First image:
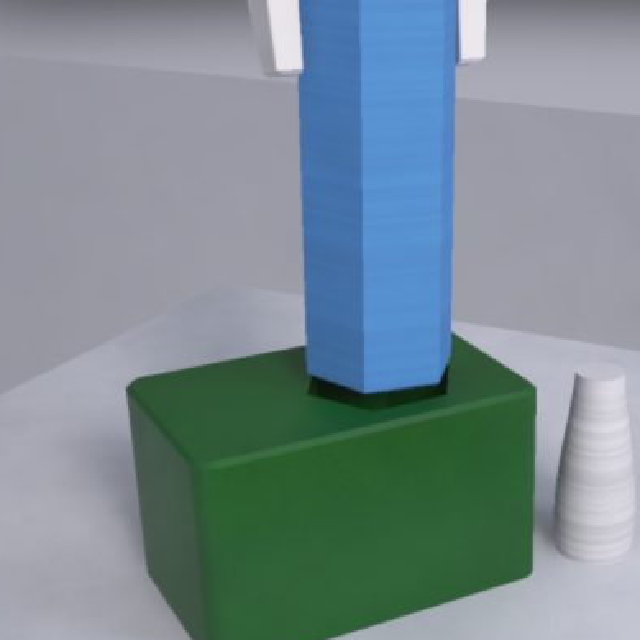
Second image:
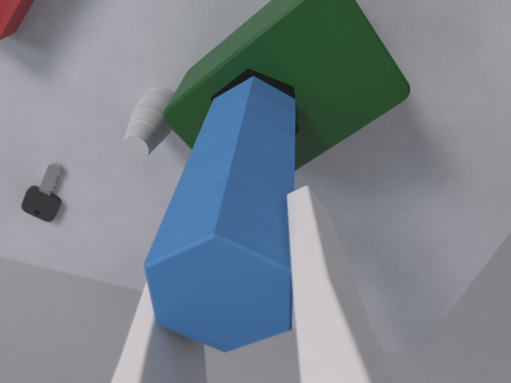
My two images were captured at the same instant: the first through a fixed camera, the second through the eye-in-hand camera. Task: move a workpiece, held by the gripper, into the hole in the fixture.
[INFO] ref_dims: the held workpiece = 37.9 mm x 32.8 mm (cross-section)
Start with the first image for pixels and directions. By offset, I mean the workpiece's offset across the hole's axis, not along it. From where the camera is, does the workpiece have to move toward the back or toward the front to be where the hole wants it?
front

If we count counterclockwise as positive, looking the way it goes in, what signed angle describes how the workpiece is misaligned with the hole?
-7°
